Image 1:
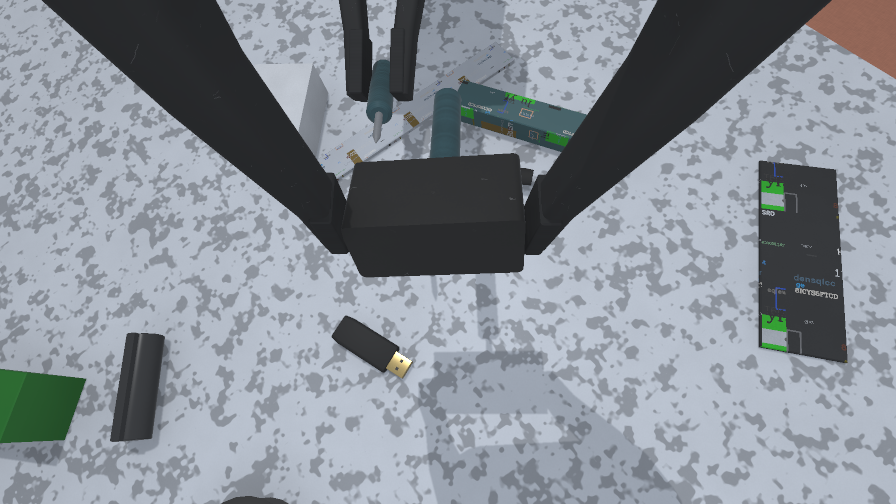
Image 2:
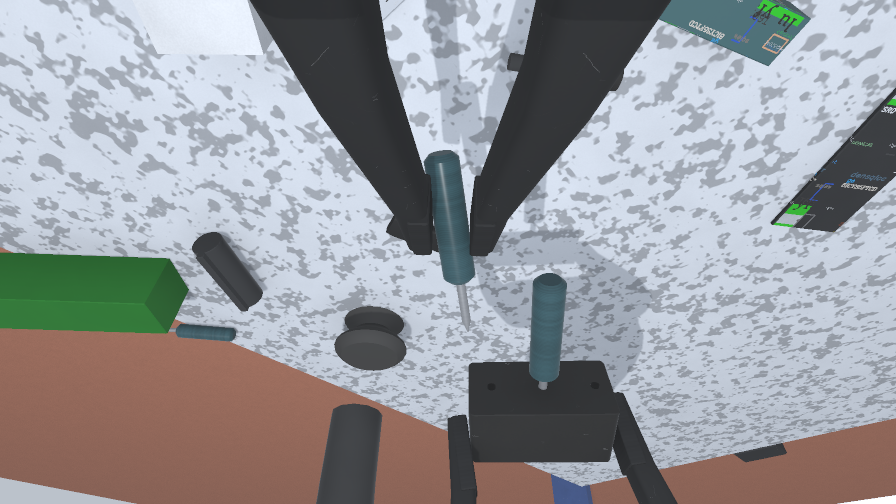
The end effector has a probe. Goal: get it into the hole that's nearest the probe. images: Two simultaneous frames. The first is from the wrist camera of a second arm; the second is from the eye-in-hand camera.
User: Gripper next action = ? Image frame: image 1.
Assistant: Swing the probe's tail end 2° to the right and 9° nearer to the camera, pivoting on its tip. Shift the probe 7.7 mm to the right and 4.9 mm nearer to the camera. Then slide it straight in.
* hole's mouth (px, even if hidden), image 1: [387, 188]
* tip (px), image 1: [375, 142]
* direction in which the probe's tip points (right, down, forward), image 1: [0.05, 0.72, -0.69]
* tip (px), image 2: [468, 331]
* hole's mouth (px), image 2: [491, 386]
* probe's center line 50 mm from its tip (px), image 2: [449, 213]
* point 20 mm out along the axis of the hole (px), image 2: [490, 352]
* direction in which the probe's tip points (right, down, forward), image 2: [0.15, 0.90, 0.40]
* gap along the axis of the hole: 29.6 mm
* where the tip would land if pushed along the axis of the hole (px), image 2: [470, 383]
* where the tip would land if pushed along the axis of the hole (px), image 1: [366, 193]

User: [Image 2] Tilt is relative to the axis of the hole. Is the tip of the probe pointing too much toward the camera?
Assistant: Yes
